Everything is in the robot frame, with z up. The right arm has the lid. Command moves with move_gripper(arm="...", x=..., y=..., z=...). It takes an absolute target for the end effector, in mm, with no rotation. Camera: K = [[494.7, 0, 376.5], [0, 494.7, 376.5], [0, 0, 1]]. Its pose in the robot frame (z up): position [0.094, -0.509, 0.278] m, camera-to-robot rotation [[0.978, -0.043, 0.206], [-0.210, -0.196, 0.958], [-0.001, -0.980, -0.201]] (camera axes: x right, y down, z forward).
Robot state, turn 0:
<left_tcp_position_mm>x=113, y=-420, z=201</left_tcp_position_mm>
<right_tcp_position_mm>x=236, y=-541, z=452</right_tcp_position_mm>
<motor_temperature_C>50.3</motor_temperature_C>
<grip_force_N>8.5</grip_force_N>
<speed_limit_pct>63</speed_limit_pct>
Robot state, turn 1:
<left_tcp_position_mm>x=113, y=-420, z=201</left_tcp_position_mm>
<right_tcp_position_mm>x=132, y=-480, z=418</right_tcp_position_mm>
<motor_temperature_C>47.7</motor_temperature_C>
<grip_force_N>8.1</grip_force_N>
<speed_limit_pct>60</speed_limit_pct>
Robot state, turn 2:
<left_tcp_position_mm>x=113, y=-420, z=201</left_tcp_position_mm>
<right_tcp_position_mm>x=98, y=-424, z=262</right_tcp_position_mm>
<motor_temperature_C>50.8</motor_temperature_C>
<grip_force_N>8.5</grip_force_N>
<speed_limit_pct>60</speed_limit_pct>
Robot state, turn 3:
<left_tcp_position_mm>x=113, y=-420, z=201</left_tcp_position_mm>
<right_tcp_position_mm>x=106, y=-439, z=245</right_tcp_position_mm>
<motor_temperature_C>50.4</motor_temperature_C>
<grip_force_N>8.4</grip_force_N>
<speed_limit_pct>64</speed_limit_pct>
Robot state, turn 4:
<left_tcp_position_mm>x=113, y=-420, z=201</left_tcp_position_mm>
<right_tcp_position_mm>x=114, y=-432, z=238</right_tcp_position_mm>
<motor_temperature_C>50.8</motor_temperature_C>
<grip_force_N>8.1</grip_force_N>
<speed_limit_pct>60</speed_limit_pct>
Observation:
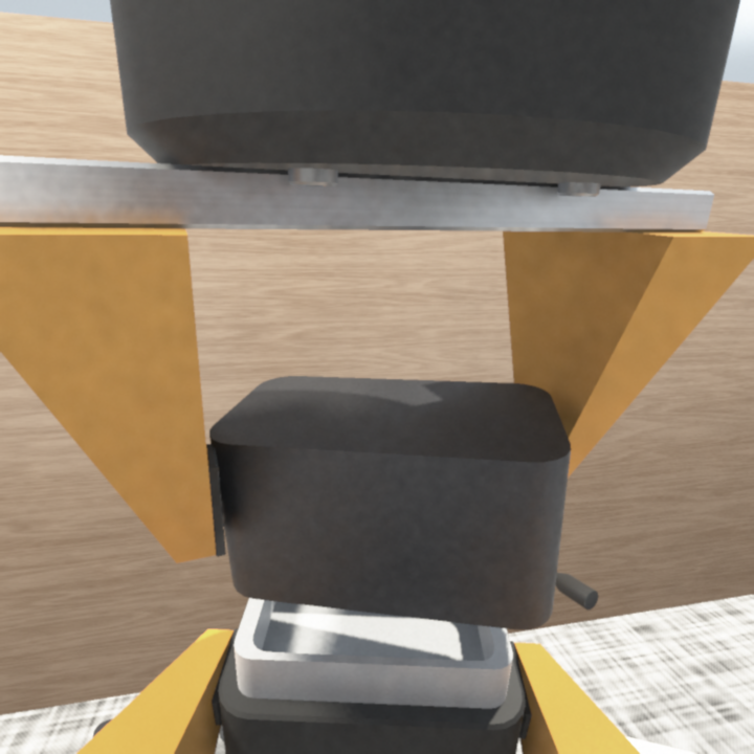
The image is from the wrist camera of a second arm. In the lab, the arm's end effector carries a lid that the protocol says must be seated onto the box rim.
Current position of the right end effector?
x=114, y=-432, z=238
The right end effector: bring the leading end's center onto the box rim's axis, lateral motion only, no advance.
move_gripper(arm="right", x=111, y=-431, z=238)
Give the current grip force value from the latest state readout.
8.1 N
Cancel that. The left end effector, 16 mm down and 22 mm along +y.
move_gripper(arm="left", x=113, y=-398, z=185)
